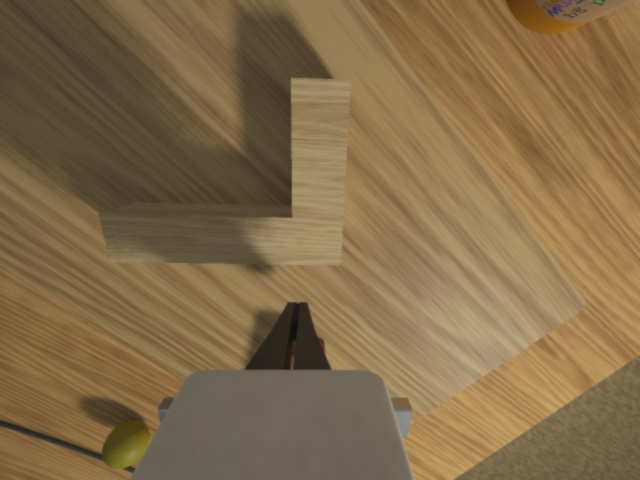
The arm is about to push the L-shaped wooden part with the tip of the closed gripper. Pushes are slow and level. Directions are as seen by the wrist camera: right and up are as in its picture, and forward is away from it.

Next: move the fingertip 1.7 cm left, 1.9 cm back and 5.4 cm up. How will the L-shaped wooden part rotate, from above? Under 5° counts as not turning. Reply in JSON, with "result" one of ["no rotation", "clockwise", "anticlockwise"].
{"result": "no rotation"}
